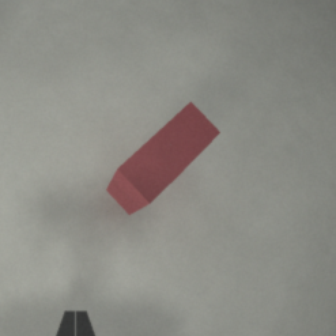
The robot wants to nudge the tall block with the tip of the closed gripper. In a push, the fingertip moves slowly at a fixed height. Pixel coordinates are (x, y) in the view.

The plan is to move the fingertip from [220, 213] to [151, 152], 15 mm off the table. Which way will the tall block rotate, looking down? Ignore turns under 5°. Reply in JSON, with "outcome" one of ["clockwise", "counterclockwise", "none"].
{"outcome": "counterclockwise"}
